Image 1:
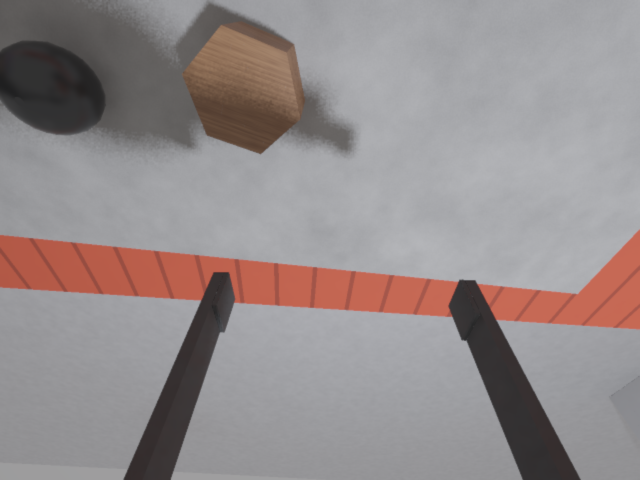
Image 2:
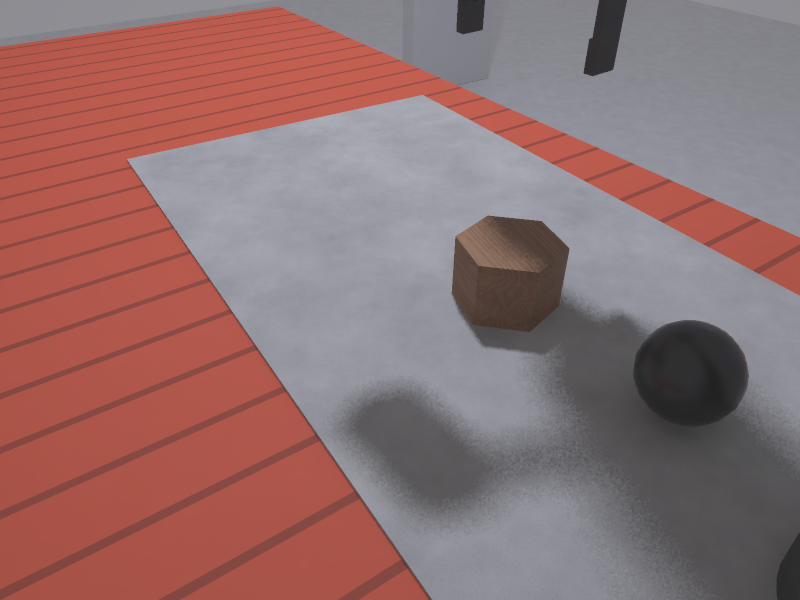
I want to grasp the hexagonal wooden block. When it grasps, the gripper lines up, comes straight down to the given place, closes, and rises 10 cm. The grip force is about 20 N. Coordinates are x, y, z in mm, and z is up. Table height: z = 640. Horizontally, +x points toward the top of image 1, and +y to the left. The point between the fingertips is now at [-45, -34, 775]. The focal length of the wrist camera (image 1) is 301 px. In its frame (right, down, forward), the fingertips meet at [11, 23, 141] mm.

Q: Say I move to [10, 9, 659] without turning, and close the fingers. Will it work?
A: Yes.

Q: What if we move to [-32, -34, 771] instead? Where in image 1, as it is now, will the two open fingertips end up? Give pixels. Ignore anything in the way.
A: [230, 259] and [458, 266]

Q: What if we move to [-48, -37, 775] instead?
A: [240, 289] and [458, 296]

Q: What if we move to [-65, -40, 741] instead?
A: [264, 267] and [436, 272]

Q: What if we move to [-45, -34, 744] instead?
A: [247, 244] and [434, 249]
